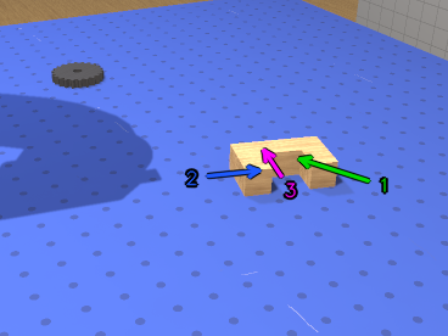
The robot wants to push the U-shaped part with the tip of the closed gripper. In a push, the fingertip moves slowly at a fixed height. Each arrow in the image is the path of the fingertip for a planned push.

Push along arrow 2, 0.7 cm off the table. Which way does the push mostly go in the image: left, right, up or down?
right

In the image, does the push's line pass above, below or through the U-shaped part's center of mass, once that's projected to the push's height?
Through it

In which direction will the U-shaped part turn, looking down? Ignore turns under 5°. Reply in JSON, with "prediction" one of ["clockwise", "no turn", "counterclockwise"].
{"prediction": "no turn"}
